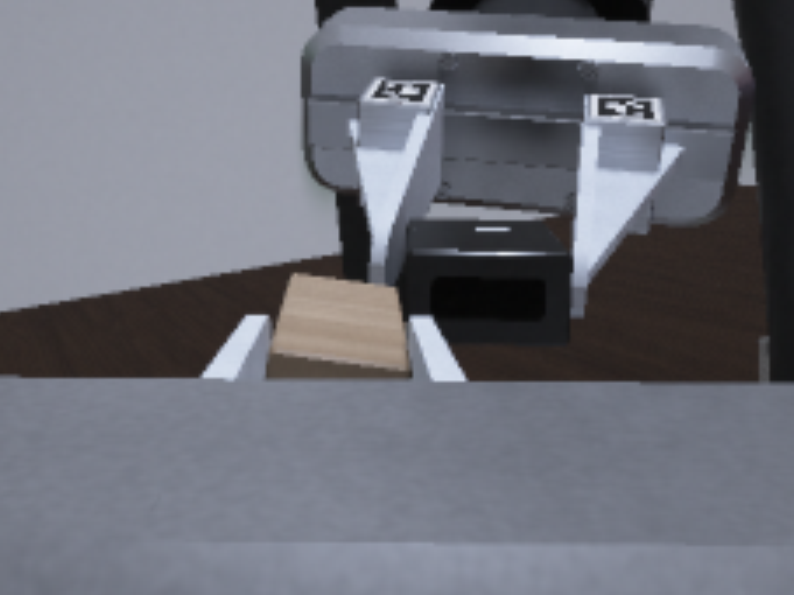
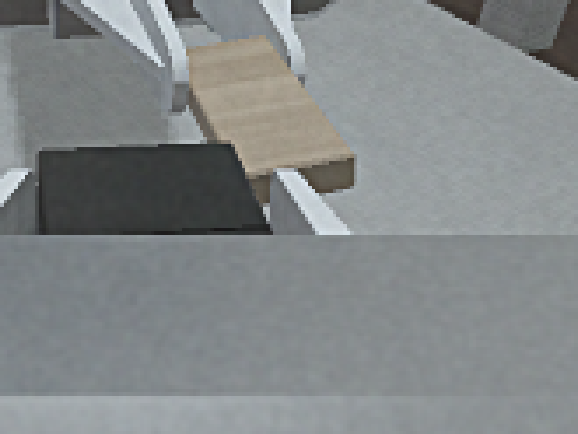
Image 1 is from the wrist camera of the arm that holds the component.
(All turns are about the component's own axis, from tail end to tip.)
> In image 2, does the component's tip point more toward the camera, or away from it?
Toward
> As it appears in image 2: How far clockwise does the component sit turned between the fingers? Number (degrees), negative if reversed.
-7
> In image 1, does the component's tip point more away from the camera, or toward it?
Away
